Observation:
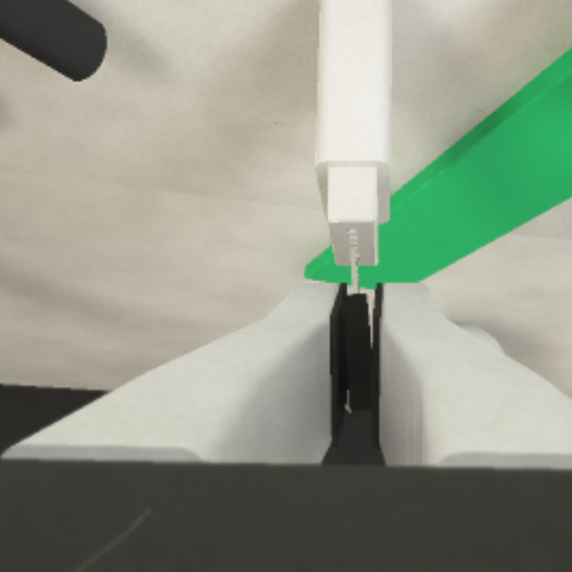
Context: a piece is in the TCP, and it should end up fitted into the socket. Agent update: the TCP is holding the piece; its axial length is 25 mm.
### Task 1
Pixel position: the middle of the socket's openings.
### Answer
x=354, y=245
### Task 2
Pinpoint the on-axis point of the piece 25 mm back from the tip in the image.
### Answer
x=363, y=416
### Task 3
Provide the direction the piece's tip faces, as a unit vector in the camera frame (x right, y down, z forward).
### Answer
[-0.05, -0.98, 0.16]
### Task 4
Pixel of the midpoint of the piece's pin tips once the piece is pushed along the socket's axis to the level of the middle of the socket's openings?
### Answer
x=354, y=245
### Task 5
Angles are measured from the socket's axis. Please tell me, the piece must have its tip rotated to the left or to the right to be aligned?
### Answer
To the right.
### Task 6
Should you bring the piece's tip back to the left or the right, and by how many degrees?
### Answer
The right, 4°
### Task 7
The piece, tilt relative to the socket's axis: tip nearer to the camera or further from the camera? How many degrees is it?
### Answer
0 degrees
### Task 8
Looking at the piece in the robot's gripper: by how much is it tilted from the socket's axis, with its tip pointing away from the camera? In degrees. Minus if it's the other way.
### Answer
0
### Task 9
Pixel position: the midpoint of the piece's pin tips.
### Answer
x=354, y=262
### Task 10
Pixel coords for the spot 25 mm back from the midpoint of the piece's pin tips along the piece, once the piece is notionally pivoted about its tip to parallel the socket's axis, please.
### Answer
x=351, y=416
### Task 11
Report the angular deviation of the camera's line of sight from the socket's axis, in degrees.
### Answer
69 degrees
